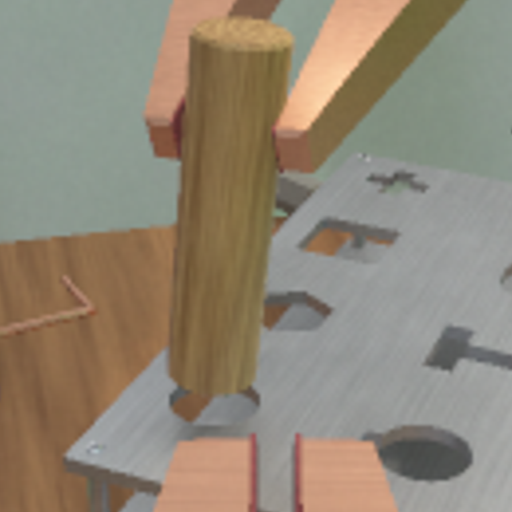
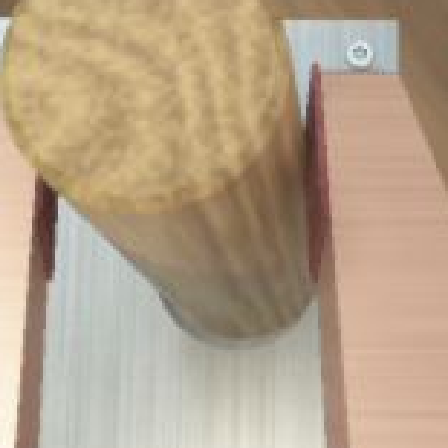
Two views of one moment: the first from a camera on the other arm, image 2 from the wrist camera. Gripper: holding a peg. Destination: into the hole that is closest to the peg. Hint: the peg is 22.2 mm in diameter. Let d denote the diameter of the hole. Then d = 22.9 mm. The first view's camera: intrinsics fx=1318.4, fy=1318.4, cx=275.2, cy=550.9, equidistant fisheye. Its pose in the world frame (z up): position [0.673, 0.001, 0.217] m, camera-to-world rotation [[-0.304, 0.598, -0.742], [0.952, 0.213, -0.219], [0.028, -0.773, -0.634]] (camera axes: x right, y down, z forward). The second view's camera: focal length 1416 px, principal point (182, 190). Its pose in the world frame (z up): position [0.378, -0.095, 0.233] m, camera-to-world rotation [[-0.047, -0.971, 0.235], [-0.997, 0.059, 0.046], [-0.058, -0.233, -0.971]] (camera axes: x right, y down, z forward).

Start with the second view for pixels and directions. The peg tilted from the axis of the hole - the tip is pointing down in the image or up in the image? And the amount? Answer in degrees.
1.3° up
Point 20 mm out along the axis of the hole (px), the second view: (232, 239)
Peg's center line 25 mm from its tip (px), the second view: (223, 222)
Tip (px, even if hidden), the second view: (242, 257)
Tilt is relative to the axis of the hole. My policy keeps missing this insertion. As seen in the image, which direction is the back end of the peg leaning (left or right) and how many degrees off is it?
Left, 4.0 degrees
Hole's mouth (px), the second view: (236, 267)
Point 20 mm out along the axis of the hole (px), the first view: (214, 330)
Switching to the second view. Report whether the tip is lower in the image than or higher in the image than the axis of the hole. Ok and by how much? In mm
0.0 mm
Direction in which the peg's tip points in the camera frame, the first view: [-0.10, 0.77, 0.63]
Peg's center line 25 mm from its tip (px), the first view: (219, 284)
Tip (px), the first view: (211, 374)
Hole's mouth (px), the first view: (214, 400)
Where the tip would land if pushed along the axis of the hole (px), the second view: (243, 267)
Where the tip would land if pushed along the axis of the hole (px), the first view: (211, 399)
